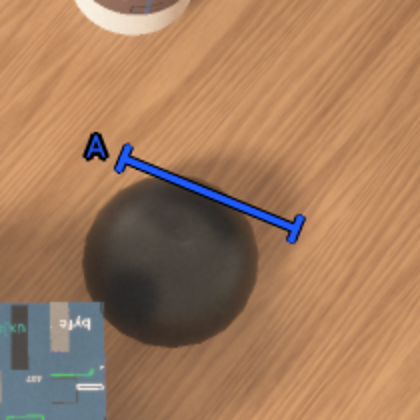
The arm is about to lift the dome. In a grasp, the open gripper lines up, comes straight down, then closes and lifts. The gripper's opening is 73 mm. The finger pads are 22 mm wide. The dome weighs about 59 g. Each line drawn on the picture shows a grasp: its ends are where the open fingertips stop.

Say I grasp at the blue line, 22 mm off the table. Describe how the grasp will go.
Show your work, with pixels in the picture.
Open fingertips: (123, 158) and (295, 229)
Way in: clear.
The fingers overlap it by 11 mm from their tips.
They meet a corner or a slope.
That's too steep for friction to hold.
Answer: It slips out of the fingers as they lift.
